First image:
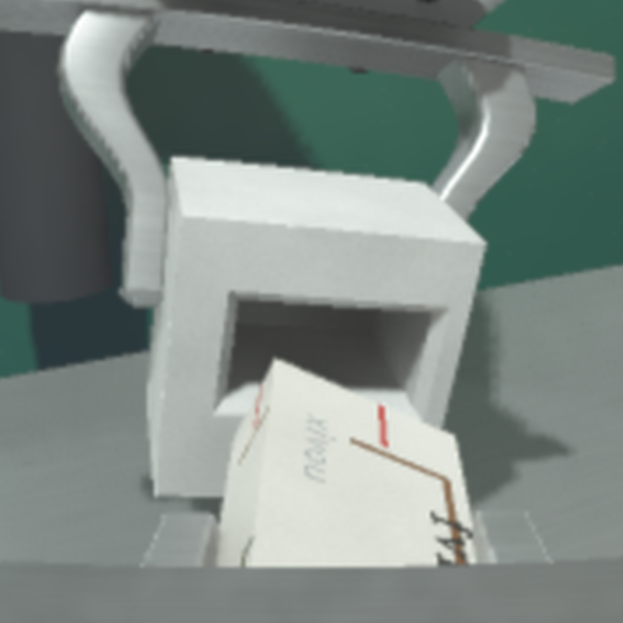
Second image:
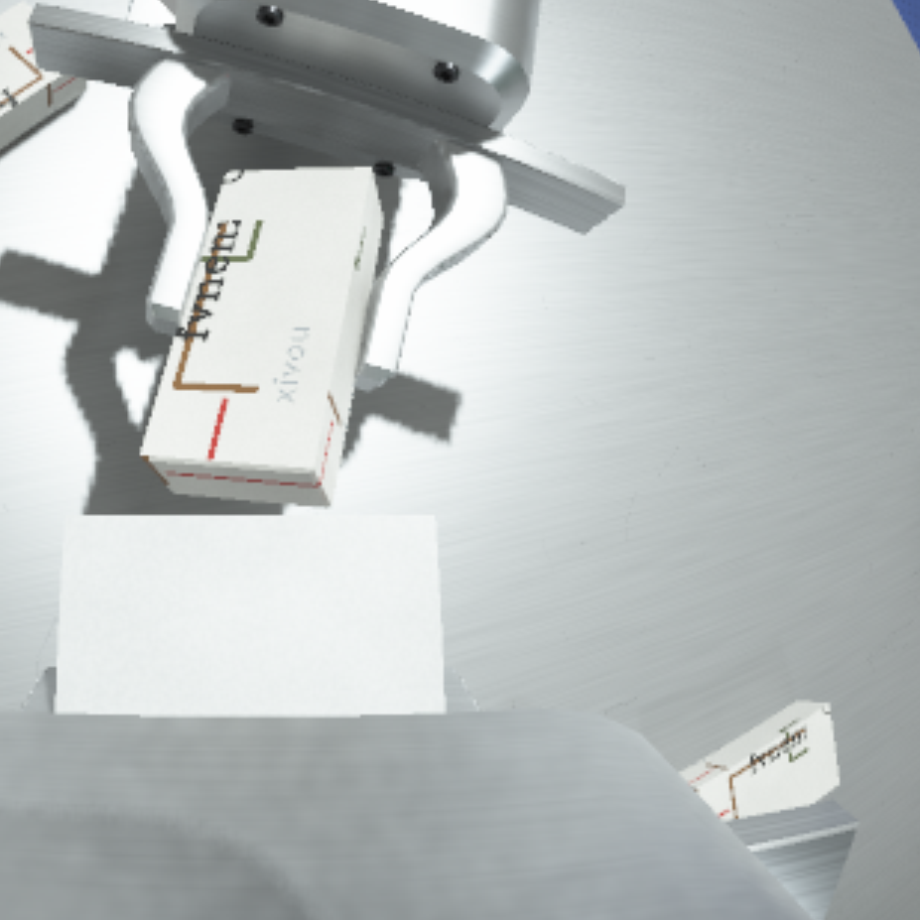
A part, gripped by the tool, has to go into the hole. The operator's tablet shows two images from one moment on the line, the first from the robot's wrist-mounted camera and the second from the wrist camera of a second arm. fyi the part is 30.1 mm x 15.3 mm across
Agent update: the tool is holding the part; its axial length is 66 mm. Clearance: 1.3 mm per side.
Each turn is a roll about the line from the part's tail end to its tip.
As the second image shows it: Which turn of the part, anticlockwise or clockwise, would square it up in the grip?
clockwise
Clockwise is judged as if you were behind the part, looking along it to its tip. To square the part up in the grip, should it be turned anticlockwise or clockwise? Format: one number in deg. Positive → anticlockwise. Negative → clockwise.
27
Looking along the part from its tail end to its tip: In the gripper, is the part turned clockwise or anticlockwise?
clockwise
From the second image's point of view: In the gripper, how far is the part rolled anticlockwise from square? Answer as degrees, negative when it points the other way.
27
